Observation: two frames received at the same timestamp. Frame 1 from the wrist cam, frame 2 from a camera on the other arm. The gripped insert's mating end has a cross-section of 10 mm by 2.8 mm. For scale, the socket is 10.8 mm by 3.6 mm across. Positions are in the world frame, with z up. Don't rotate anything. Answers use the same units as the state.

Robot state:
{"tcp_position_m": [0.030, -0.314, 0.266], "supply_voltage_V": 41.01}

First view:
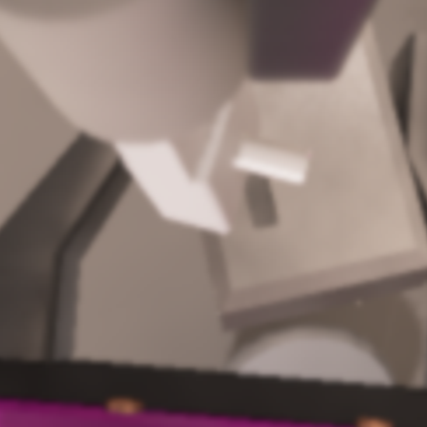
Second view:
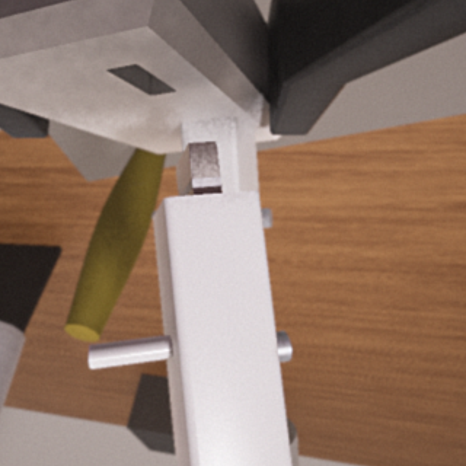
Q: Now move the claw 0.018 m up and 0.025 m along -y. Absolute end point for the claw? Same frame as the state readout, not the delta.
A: [0.030, -0.339, 0.284]
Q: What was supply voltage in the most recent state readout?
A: 41.01 V
